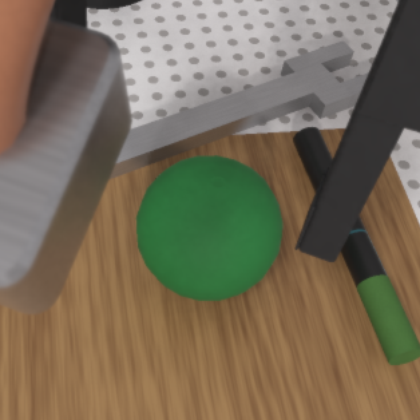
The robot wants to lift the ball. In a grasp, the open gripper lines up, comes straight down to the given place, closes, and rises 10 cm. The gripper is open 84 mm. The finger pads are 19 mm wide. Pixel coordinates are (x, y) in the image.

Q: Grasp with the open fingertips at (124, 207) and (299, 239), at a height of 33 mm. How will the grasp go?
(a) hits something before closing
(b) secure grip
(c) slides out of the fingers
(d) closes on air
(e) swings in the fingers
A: b
